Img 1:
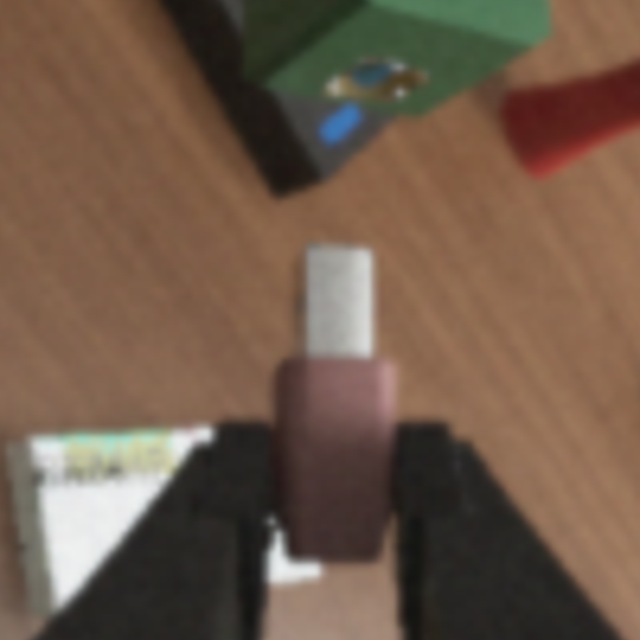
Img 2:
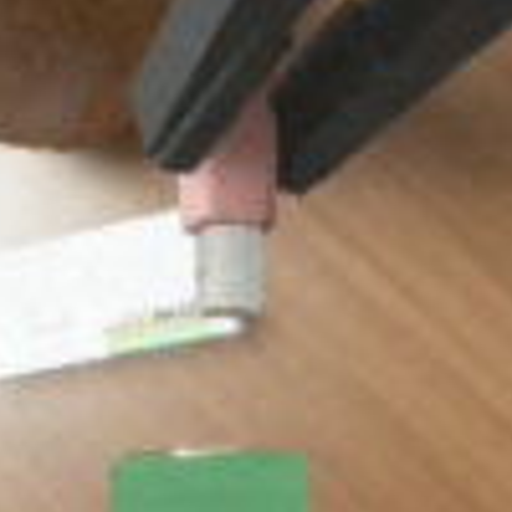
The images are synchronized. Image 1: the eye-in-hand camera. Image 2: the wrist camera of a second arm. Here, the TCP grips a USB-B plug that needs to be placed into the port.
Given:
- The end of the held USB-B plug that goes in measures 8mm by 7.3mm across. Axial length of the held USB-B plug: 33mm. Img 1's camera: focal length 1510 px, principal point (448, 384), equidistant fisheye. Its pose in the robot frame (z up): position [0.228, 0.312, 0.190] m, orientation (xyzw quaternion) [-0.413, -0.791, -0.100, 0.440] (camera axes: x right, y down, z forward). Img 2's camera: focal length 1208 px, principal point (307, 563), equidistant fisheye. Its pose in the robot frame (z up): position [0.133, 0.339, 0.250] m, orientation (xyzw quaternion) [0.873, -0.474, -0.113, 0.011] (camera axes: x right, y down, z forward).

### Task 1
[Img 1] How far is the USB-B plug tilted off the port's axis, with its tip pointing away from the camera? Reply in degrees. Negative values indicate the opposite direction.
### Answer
-4

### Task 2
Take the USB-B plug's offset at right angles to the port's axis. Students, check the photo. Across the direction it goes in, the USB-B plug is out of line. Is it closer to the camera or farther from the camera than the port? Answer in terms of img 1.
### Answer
Farther

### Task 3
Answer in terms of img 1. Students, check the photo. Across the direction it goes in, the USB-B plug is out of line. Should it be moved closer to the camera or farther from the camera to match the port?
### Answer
Closer

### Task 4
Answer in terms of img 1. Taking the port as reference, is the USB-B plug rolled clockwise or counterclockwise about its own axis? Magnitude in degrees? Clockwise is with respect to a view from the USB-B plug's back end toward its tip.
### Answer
Hard to tell from this view: probably between 10° counterclockwise and 46° counterclockwise. A closer look or another angle would help.

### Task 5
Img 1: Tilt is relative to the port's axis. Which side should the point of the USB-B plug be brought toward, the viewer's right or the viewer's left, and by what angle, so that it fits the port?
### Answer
The viewer's left, 4°

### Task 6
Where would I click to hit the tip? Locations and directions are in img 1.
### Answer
(332, 254)

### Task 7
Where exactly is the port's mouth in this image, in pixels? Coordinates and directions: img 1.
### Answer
(378, 82)

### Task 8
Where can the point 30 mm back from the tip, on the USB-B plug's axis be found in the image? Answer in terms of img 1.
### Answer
(331, 533)

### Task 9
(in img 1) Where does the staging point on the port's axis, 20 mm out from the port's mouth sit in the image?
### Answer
(389, 253)

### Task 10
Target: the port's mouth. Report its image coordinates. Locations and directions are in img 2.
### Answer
(203, 450)

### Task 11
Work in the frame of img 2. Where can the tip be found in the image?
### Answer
(226, 314)

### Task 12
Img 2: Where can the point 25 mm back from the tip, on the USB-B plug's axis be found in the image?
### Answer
(227, 143)

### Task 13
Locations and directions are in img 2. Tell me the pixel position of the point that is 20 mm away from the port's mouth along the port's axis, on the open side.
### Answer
(201, 301)

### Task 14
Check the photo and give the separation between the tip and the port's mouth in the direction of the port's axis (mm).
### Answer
18.6 mm

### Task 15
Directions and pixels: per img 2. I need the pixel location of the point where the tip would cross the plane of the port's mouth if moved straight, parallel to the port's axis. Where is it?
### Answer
(228, 449)

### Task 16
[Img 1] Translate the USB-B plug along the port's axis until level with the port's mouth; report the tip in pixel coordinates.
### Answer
(323, 97)

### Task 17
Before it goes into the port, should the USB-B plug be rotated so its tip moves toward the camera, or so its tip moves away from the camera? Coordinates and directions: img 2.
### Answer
It should be rotated so its tip moves away from the camera.

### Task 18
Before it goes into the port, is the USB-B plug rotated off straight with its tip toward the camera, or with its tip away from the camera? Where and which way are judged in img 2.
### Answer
It's rotated with its tip toward the camera.

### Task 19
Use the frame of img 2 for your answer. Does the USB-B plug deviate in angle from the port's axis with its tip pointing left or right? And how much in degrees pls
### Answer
left, 1°
